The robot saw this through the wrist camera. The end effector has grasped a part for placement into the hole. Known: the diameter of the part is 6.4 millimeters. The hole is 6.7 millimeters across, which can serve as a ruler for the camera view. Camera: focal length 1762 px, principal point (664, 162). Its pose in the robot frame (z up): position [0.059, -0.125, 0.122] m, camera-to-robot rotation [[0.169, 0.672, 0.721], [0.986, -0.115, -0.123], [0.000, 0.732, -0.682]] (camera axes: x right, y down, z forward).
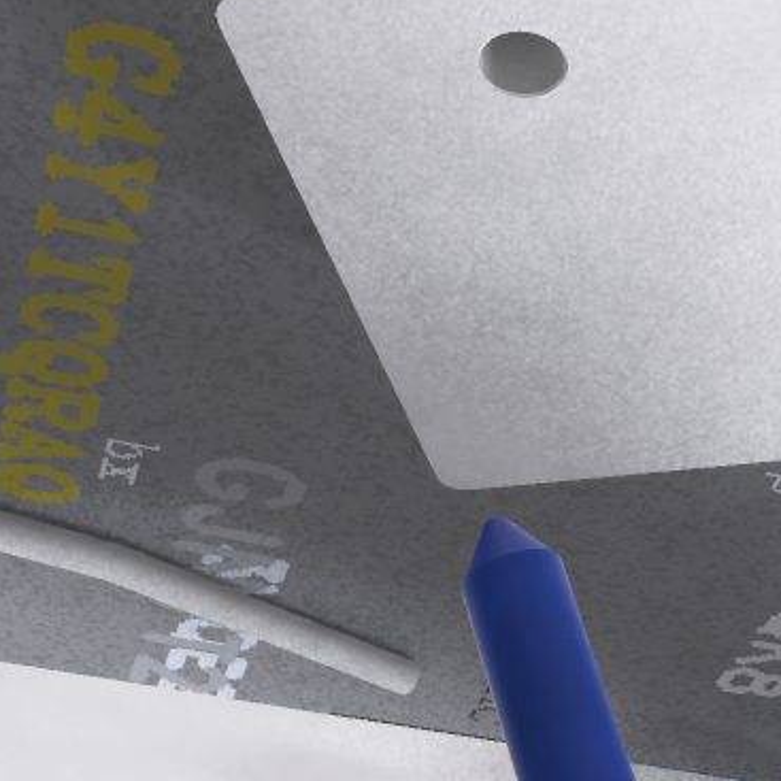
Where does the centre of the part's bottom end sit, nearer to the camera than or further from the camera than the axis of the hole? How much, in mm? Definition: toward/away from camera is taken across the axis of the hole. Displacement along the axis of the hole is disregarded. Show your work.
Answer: Tip at (495, 523), hole at (521, 65)
Gap along the axis ≈ 40.5 mm
Pushed straight in, it lands at (528, 73)
Its miss has a component of 8.1 px further from the camera
Scale that way ≈ 9.17 px/mm
Offset = 8.1 / 9.17 = 0.9 mm
Final answer: 0.9 mm further
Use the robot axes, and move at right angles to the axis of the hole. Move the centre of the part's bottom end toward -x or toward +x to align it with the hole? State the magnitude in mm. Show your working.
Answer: Move to the right ≈ -0.6 mm, along [0.28, 0.96, 0.00]
Move further from the camera ≈ -0.9 mm, along [0.96, -0.28, 0.00]
x: -0.6 × 0.28 + -0.9 × 0.96 = -1.0 mm
Final answer: 1.0 mm -x
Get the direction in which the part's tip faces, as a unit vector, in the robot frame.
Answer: [-0.12, -0.31, -0.94]
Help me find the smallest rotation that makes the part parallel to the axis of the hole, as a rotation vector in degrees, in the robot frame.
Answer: [18, -7, 0]
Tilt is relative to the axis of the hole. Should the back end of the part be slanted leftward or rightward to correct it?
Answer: It should be slanted leftward.
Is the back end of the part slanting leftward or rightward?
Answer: It slants rightward.
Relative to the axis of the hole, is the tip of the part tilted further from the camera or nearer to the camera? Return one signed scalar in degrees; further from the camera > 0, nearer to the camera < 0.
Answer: -2
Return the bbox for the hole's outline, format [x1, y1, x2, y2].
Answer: [479, 33, 564, 95]
